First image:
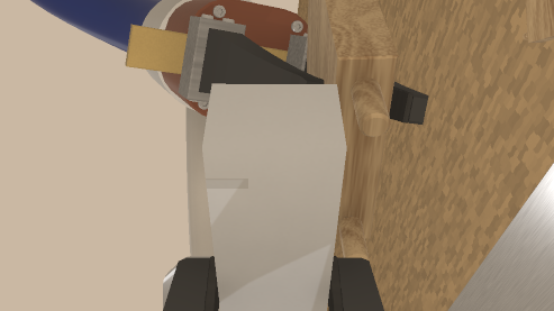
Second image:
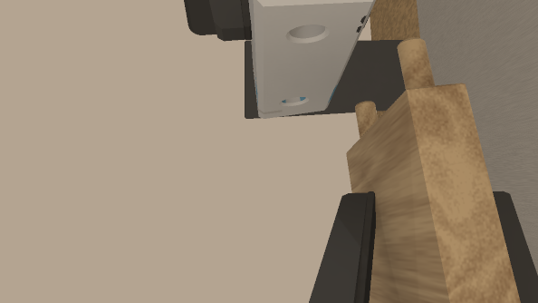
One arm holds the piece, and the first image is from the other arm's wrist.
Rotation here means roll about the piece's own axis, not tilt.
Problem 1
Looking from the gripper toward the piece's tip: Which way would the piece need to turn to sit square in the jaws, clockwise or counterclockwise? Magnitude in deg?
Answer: 21 deg counterclockwise
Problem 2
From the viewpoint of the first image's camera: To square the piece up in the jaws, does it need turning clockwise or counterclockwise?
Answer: Clockwise
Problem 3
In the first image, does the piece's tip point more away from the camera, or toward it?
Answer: Toward
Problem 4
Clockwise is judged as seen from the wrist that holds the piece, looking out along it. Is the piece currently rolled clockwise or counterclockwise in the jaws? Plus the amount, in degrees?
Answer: 21 deg clockwise
